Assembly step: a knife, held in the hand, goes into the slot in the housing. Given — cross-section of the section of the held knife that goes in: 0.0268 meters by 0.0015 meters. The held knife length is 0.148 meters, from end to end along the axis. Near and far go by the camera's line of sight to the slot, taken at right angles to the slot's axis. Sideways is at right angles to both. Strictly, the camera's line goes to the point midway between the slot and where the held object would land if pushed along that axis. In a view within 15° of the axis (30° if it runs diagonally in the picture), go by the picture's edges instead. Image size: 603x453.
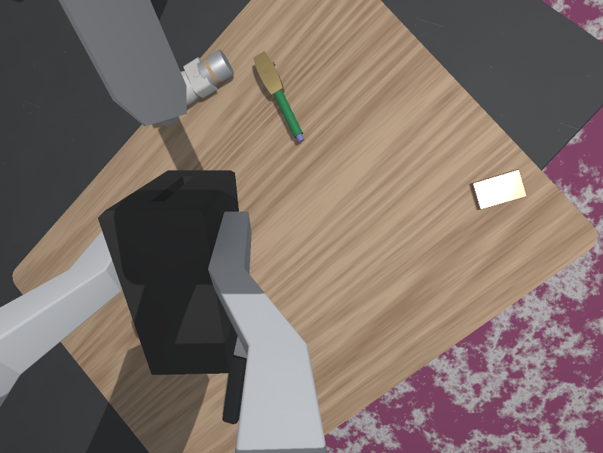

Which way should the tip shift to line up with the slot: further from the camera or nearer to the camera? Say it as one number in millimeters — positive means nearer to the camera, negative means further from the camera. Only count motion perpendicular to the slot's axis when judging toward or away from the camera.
-10.0
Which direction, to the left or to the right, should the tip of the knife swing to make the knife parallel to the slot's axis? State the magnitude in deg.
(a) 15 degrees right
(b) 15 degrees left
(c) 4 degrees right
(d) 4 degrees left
b
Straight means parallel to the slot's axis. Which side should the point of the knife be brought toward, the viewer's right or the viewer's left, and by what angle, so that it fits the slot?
The viewer's left, 15°
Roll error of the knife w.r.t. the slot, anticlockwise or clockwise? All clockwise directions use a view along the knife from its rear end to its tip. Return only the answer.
Clockwise
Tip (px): (167, 119)
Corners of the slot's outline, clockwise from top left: (149, 201), (182, 176), (193, 176), (164, 201)
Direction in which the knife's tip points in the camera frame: [0.28, 0.86, 0.44]
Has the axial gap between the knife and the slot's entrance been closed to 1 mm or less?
No
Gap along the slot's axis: 24.4 mm
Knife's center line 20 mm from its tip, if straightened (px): (152, 42)
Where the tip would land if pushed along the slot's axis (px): (181, 194)
